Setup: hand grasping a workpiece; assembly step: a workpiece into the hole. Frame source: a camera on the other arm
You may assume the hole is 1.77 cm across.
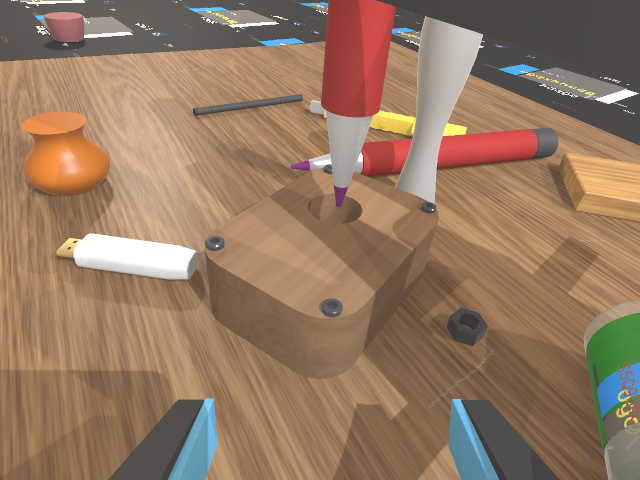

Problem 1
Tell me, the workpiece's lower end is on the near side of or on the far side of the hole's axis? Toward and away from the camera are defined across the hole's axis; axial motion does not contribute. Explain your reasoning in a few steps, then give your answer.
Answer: Bottom at (338, 205), hole at (335, 208)
Gap along the axis ≈ 3.0 mm
Pushed straight in, it lands at (337, 213)
Its miss has a component of 5.6 px to the near side
Scale that way ≈ 1.72 px/mm
Offset = 5.6 / 1.72 = 3.3 mm
So: near side

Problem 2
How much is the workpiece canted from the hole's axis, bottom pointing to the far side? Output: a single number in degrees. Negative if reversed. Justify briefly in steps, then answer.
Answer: Bottom at (338, 205)
50 mm back along its center line: (358, 32)
If it were straight, that would be at (358, 32)
The difference has a component of 0.0 px to the near side
At about 0.9 px/mm, that's 0.0 / 0.9 = 0.0 mm
Its upper end leans asin(0.0 / 50) = 0° that way
So: 0

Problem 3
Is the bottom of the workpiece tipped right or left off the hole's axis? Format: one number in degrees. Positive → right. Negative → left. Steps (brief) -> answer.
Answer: Bottom at (338, 205)
50 mm back along its center line: (358, 32)
If it were straight, that would be at (358, 32)
The difference has a component of 0.0 px left
At about 4.13 px/mm, that's 0.0 / 4.13 = 0.0 mm
Its upper end leans asin(0.0 / 50) = 0° that way
So: 0

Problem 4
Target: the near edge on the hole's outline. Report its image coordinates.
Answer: (333, 223)

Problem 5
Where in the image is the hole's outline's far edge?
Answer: (336, 193)

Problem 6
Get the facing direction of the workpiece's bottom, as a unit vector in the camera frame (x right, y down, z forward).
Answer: [-0.08, 0.79, 0.60]

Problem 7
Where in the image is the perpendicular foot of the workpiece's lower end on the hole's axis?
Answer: (336, 200)
